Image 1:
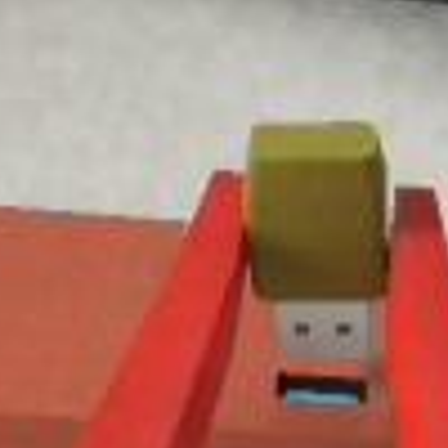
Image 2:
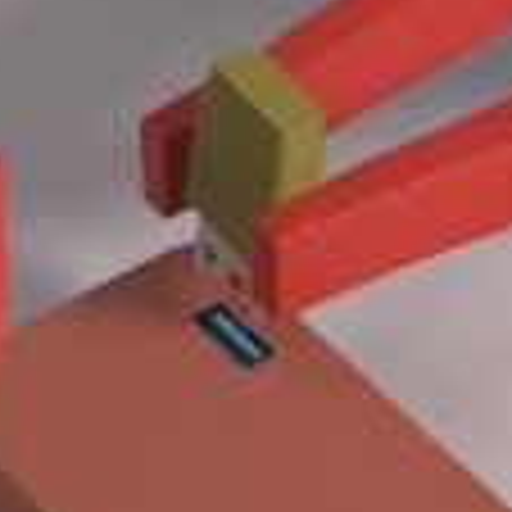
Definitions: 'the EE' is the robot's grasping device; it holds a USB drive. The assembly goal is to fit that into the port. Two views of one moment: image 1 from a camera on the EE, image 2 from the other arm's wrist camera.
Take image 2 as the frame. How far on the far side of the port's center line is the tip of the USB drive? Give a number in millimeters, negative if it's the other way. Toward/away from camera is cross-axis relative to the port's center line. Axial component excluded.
0.0
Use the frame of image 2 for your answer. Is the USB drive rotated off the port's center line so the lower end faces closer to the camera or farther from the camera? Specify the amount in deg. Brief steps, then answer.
Lower end at [231, 293]
30 mm back along its center line: [263, 116]
If it were straight, that would be at [227, 110]
The difference has a component of 5.3 px closer to the camera
At about 5.38 px/mm, that's 5.3 / 5.38 = 1.0 mm
Its top leans asin(1.0 / 30) = 2° that way, so its lower end points farther from the camera
=> farther, 2 degrees
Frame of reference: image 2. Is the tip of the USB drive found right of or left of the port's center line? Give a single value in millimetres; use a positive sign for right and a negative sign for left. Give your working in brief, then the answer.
Lower end at [231, 293], port at [232, 335]
Gap along the axis ≈ 7.5 mm
Pushed straight in, it lands at [232, 335]
Its miss has a component of 0.1 px left
Scale that way ≈ 7.81 px/mm
Offset = 0.1 / 7.81 = 0.0 mm
=> 0.0
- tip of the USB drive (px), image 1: [325, 346]
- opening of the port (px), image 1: [321, 388]
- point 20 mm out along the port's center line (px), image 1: [332, 272]
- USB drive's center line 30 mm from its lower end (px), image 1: [314, 169]
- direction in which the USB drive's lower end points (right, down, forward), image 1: [0.03, 0.79, 0.61]
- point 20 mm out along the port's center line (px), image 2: [230, 220]
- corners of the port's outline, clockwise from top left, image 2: [189, 316], [219, 300], [276, 353], [246, 370]
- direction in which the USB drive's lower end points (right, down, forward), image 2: [-0.20, 0.75, 0.63]
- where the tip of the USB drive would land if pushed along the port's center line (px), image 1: [321, 388]
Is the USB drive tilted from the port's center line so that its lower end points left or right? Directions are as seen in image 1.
right
